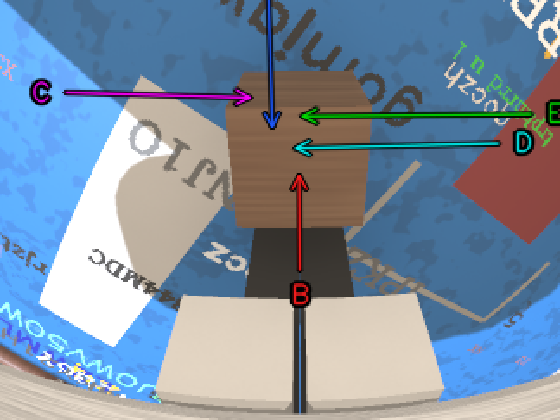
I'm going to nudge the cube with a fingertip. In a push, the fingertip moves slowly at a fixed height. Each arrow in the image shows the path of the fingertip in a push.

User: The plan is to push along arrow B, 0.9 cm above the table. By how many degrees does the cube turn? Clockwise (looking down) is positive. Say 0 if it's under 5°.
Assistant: 0
